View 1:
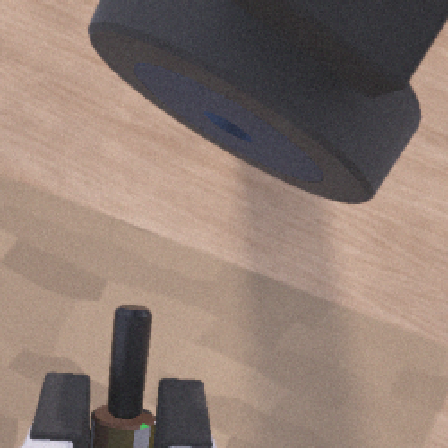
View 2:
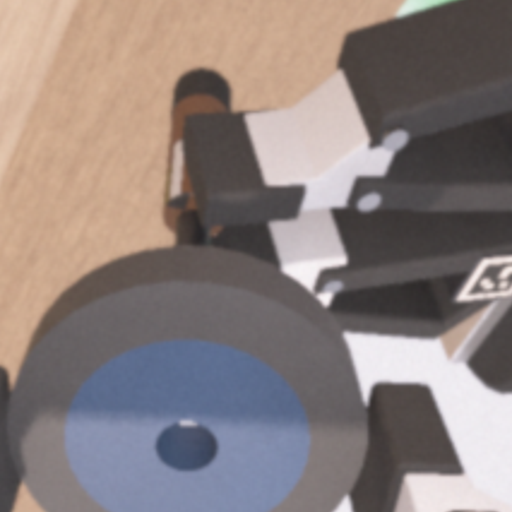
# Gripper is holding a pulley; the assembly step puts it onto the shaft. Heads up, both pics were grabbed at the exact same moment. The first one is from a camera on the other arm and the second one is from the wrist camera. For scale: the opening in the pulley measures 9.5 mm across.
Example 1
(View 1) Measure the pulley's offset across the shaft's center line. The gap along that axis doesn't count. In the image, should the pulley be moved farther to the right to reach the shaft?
No

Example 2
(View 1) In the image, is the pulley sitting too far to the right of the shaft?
Yes

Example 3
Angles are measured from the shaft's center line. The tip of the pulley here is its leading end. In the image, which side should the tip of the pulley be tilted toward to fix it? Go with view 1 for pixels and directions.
Right

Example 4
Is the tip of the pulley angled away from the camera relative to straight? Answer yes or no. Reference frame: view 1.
no

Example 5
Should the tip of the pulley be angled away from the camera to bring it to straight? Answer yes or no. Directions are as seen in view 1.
yes
